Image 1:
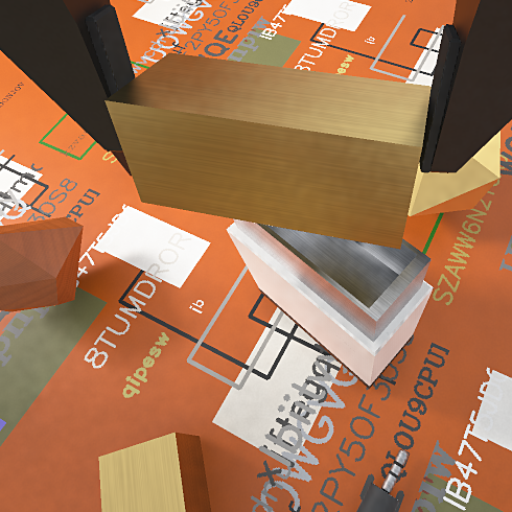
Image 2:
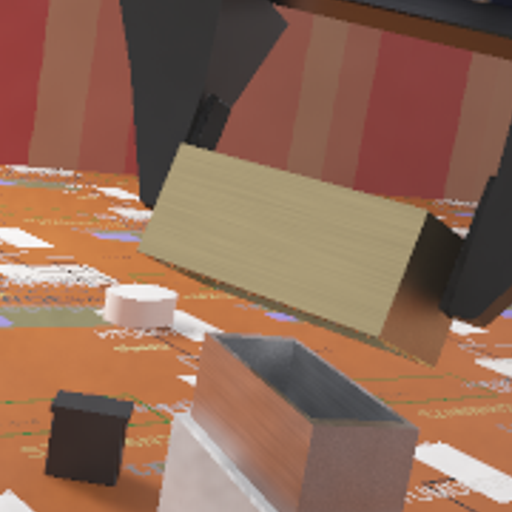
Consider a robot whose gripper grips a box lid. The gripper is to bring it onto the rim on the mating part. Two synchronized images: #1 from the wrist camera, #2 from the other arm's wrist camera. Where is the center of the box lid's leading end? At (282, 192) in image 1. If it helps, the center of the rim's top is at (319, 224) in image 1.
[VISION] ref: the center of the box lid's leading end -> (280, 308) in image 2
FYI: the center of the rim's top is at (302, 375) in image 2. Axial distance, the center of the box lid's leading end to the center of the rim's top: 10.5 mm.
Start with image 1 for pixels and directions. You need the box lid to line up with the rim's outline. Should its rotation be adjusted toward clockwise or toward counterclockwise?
It should be adjusted toward clockwise.
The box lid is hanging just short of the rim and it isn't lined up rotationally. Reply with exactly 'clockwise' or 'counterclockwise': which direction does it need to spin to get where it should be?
clockwise
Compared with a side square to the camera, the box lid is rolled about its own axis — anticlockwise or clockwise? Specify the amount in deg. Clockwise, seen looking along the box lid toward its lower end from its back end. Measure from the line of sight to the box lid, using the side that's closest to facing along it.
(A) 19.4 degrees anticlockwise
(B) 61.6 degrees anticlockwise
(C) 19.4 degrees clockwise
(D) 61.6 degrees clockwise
C
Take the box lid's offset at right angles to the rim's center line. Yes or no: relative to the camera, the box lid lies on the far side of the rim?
Yes
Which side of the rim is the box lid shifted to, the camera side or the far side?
The far side, 4 mm.
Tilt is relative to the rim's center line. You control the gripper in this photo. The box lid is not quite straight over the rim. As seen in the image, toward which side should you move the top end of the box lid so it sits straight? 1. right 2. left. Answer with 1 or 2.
2
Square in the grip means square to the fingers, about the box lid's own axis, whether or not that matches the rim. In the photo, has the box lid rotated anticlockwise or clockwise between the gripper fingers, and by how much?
It has rotated 9.3° clockwise between the fingers.
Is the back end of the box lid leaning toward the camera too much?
No
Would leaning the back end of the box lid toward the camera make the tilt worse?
No
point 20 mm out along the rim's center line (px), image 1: (312, 174)
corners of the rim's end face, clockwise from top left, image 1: (219, 193), (274, 146), (431, 259), (376, 321)
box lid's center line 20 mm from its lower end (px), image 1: (277, 109)
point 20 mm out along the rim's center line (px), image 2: (321, 271)
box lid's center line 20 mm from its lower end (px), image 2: (319, 211)
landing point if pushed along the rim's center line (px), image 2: (270, 362)
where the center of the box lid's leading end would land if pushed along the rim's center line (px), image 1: (289, 216)
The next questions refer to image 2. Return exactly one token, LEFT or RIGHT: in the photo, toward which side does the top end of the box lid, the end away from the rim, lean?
RIGHT
